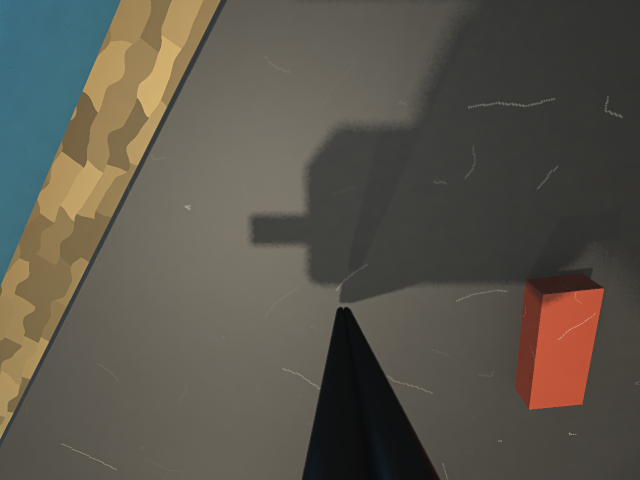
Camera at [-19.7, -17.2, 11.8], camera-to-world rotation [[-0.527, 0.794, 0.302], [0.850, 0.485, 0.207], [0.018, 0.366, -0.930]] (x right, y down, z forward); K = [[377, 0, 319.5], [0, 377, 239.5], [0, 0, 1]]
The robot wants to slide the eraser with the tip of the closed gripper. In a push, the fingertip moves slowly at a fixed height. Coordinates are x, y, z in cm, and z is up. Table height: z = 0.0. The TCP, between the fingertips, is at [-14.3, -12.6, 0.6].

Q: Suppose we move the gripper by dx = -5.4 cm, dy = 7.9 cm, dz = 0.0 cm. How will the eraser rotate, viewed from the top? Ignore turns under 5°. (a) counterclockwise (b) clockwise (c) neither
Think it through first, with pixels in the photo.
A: The push goes from [343, 311] to [619, 297].
In the photo, it goes mostly right.
The center of mass is at [554, 343].
The push's line passes above the center of mass.
Pushing right, above the center of mass, turns it clockwise.
Answer: b

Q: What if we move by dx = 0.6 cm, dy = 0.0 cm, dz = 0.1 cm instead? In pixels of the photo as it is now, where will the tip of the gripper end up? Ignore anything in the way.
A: [334, 325]
